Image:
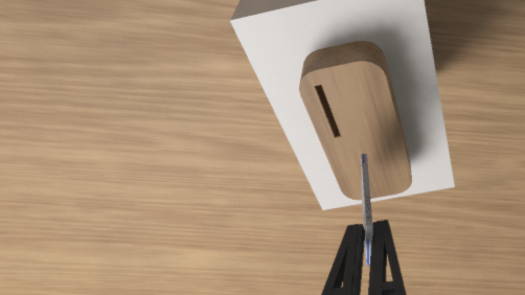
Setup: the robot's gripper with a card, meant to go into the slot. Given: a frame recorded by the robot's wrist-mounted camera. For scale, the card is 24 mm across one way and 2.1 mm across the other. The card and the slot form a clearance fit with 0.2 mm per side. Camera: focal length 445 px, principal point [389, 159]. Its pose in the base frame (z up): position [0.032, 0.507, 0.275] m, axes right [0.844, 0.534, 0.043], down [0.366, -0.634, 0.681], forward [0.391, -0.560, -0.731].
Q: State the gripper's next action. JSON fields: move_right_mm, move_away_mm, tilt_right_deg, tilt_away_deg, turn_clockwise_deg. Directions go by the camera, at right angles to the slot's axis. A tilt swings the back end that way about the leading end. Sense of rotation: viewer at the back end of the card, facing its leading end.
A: {"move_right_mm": -14.3, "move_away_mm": -20.1, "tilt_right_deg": -3, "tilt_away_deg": -3, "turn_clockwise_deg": -14}
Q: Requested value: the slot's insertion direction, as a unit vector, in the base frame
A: [0.00, 0.00, -1.00]
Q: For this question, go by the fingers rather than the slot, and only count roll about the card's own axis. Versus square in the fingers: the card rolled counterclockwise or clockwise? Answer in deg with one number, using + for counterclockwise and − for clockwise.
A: -14.3
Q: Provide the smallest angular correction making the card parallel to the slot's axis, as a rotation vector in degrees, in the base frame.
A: [-1, -4, 0]
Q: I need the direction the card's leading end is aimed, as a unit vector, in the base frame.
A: [-0.07, 0.02, -1.00]
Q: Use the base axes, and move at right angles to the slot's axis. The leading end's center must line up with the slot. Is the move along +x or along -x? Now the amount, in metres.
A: -x, 0.0219 m
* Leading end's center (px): [364, 175]
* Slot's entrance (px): [328, 112]
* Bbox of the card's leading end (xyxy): [361, 153, 366, 195]
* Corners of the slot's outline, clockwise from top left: [314, 86], [321, 84], [340, 136], [334, 137]
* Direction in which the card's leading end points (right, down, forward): [-0.09, -0.72, 0.69]
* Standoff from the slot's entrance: 0.0120 m
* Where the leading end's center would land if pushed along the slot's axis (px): [364, 154]
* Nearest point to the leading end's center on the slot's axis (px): [326, 133]
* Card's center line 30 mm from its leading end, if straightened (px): [364, 238]
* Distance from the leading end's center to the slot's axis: 0.0247 m
